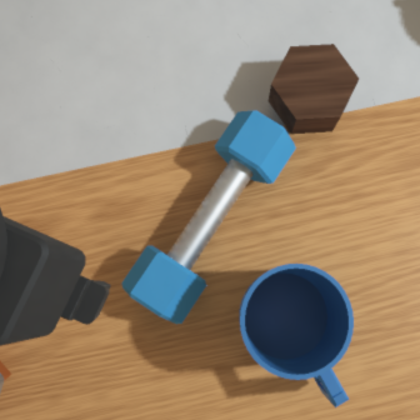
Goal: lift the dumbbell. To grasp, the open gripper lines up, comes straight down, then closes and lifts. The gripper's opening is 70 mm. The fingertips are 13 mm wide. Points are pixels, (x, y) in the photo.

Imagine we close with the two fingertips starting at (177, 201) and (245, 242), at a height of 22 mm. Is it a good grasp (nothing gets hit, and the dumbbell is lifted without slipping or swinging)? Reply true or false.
true
